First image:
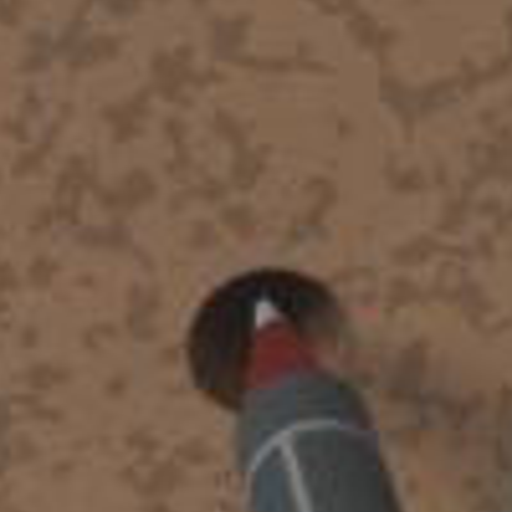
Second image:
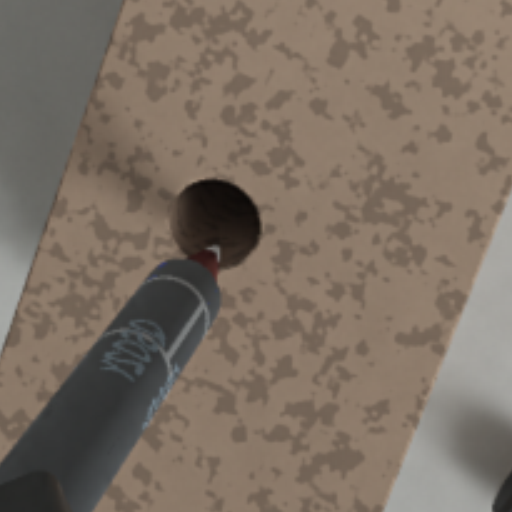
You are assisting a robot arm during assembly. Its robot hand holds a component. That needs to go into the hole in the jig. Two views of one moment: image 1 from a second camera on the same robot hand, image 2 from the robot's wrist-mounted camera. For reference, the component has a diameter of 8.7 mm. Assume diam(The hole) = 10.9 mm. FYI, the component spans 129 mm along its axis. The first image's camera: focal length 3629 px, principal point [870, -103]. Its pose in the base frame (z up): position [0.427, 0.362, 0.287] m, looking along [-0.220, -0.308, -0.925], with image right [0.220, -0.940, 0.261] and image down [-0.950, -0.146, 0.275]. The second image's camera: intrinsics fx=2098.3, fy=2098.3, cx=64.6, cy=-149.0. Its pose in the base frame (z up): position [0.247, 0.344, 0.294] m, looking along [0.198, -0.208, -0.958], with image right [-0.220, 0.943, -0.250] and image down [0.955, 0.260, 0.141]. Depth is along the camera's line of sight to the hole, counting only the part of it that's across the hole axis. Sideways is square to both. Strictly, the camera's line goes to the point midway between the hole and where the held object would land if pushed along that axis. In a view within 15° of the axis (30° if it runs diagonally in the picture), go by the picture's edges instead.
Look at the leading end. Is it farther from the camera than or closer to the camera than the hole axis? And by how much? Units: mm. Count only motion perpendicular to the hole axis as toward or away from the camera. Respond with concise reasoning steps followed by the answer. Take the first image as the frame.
The first image: leading end at [264, 306], hole at [270, 345]
The second image: leading end at [216, 249], hole at [214, 223]
Let g be the gap along the axis, d the offset away from the first image's camera, and s the offset to the right in the first image
s ≈ 0.3 mm
In the first image it looks -2.7 mm out along the axis: 0.4 g + 0.92 d = -2.7
In the second image it looks 2.4 mm out along the axis: 0.36 g - 0.72 d + 0.6 s = 2.4
Solving: g = 0.2 mm, d = -3.0 mm
=> 3.0 mm closer
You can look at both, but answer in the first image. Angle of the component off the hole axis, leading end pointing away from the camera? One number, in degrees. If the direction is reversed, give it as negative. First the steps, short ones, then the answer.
Leading end at [264, 306]
20 mm back along its center line: [304, 440]
If it were straight, that would be at [298, 427]
The difference has a component of 14.2 px farther from the camera
At about 14.58 px/mm, that's 14.2 / 14.58 = 1.0 mm
Its tail end leans asin(1.0 / 20) = 3° that way, so its leading end points closer to the camera
=> -3
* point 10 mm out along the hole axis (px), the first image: [287, 405]
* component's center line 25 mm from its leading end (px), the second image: [170, 313]
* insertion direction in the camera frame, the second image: [0.25, -0.14, 0.96]
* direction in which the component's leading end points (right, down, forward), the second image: [0.27, -0.09, 0.96]
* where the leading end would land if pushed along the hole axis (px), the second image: [216, 248]
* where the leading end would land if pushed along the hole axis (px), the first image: [264, 305]
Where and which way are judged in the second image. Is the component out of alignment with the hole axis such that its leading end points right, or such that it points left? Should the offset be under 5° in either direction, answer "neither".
neither
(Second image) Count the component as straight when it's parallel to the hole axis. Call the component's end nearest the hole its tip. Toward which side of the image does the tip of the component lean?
Right
